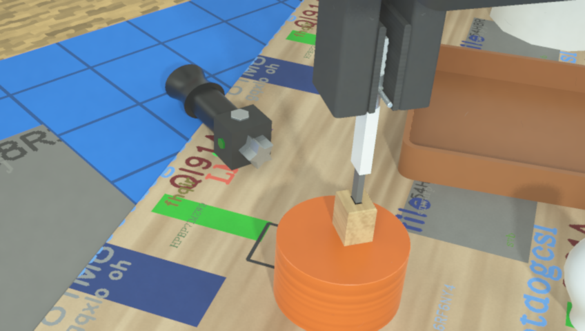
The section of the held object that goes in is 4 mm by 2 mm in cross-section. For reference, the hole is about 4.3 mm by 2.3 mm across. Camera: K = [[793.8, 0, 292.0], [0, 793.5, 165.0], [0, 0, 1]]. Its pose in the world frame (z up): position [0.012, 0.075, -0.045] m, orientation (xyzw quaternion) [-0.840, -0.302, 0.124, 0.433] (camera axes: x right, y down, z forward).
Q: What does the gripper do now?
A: It's lined up and straight, so slide it straight in.

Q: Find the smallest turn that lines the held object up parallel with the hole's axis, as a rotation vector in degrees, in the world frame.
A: [0, 0, 0]

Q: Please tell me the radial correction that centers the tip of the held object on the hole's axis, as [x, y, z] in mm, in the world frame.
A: [0.0, 0.0, 0.0]

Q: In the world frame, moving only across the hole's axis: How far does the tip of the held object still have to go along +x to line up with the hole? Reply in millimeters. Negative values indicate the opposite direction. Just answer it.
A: 0.0

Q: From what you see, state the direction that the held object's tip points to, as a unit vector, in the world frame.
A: [0.00, 0.00, -1.00]

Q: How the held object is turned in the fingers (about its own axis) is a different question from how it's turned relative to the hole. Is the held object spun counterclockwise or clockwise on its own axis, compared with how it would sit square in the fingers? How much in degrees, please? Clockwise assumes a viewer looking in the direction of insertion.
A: Can't tell exactly from this view: somewhere between 9.0° clockwise and 21.0° counterclockwise. A closer look or another angle would help.

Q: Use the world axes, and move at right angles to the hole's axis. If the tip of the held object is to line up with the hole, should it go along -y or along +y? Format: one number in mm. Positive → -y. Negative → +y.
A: 0.0
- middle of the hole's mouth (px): (356, 199)
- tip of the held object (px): (356, 198)
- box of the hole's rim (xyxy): [350, 195, 362, 204]
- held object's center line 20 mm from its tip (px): (363, 147)
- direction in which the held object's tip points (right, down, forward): [-0.05, 0.80, 0.59]

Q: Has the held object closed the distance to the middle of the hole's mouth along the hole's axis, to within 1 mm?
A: yes
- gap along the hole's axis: 0.3 mm
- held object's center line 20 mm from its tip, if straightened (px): (363, 147)
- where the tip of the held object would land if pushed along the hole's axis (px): (356, 199)
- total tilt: 0.0°
